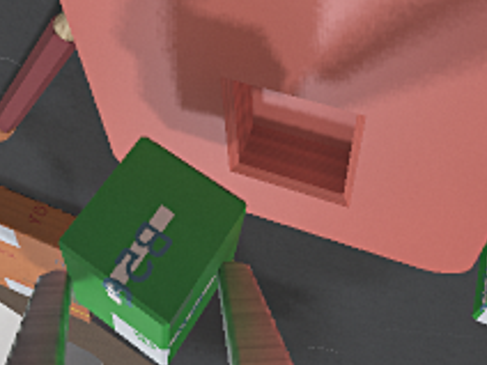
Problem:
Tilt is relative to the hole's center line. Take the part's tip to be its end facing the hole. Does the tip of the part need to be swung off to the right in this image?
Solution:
No.
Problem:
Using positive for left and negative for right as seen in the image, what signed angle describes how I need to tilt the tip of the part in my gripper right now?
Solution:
14°
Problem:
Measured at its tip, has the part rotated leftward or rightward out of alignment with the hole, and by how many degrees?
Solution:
Rightward, 14°
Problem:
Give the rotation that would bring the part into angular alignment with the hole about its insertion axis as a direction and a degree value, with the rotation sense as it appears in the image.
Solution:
anticlockwise 8 deg
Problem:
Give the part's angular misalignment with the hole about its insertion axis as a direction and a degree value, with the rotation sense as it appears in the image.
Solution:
clockwise 8 deg
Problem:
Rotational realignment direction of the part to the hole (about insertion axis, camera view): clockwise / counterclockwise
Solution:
counterclockwise
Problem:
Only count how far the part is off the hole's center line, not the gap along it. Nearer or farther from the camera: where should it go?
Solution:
nearer
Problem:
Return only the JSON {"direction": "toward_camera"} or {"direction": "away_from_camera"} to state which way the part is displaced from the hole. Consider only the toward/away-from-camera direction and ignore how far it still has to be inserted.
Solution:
{"direction": "away_from_camera"}
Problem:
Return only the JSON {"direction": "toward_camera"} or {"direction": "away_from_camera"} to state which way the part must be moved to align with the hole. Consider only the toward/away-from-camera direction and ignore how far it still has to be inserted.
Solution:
{"direction": "toward_camera"}
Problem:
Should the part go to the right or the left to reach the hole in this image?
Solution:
The right
